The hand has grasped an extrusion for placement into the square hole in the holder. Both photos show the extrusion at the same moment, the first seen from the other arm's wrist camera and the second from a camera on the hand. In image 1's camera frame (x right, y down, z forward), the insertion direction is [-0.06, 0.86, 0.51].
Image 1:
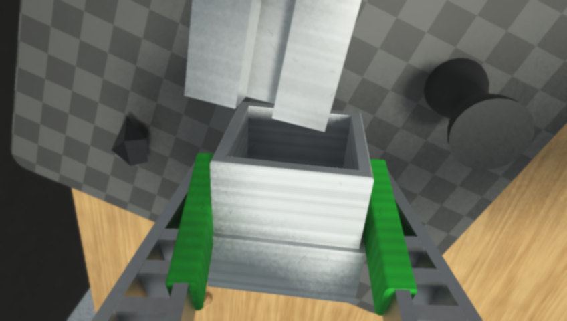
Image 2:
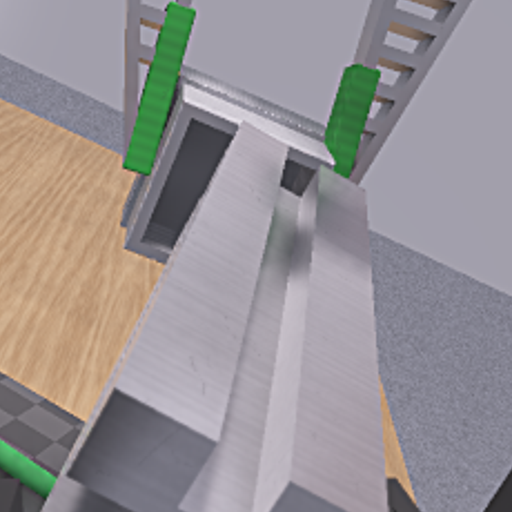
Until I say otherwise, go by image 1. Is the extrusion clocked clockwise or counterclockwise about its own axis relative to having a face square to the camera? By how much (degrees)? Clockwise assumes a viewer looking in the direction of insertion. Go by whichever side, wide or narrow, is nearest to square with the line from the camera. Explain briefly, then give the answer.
Across its leading end, its midline runs from (208, 76) to (329, 107)
Square to the camera, that would run from (206, 79) to (329, 104)
So it's rolled about 9° clockwise
Final answer: Clockwise, 9 degrees
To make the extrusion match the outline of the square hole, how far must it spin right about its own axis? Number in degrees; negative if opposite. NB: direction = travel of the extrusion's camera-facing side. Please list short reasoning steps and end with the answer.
Across its leading end, its midline runs from (208, 76) to (329, 107)
Matched to the square hole, that would run from (207, 78) to (330, 105)
So it's rolled about 5° left
Final answer: 5
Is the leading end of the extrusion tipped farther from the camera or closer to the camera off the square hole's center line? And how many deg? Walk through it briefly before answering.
If it were straight, the extrusion would be seen about 69° from end-on
It's seen about 71° from end-on
Its rear end leans 71 - 69 = 2° farther from the camera, so its leading end points closer to the camera
Final answer: Closer, 2 degrees
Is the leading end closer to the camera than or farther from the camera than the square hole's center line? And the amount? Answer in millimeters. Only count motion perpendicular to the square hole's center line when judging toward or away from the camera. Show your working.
Image 1: leading end at (268, 92), square hole at (296, 133)
Image 2: leading end at (270, 214), square hole at (228, 207)
Let g be the gap along the axis, d the offset away from image 1's camera, and s the offset to the right in image 1
s ≈ -7.6 mm
In image 1 it looks 9.2 mm out along the axis: 0.9 g + 0.44 d + 0.02 s = 9.2
In image 2 it looks 3.0 mm out along the axis: 0.27 g + 0.86 d - 0.44 s = 3.0
Solving: g = 12.5 mm, d = -4.3 mm
Final answer: Closer, 4.3 mm
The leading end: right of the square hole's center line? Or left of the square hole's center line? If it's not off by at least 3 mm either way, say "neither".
Left
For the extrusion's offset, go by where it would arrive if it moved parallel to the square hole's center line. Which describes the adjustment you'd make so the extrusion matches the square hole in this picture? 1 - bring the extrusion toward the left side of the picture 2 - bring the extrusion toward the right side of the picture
2
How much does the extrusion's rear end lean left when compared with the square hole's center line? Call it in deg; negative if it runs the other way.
-8
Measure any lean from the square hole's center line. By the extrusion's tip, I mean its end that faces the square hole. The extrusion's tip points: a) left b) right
a
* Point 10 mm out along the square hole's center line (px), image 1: (299, 98)
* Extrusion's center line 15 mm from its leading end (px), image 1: (281, 28)
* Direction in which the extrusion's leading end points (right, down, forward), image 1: [-0.20, 0.86, 0.48]
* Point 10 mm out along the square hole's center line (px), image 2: (229, 219)
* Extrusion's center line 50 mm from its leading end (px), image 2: (251, 289)
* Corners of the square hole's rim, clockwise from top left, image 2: (191, 117), (317, 171), (262, 290), (140, 242)
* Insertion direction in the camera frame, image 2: [-0.03, -0.42, 0.91]
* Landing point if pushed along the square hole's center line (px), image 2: (266, 199)
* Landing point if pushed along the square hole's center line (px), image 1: (266, 139)
